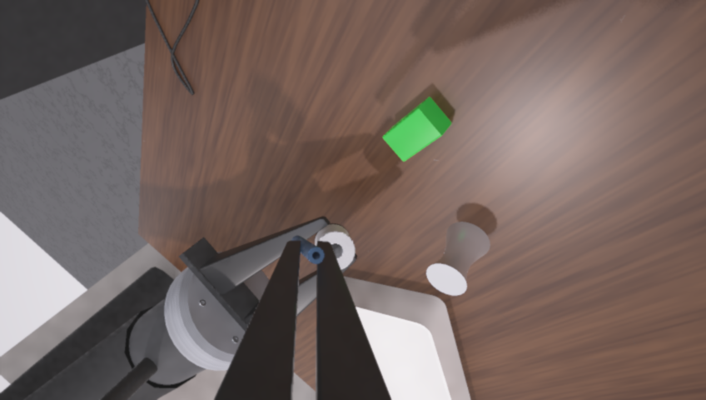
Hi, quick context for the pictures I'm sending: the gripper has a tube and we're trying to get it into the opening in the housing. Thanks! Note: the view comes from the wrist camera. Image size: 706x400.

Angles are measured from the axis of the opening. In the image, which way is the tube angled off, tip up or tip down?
Tip down

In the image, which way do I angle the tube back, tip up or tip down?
Tip up

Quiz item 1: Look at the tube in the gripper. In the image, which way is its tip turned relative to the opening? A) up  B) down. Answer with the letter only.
B

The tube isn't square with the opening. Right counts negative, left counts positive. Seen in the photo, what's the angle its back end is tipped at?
-8.3°

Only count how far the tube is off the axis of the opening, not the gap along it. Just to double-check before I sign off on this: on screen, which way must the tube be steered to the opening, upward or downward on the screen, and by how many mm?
Downward, 7 mm

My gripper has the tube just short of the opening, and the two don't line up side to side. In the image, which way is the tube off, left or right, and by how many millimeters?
Left, 20 mm
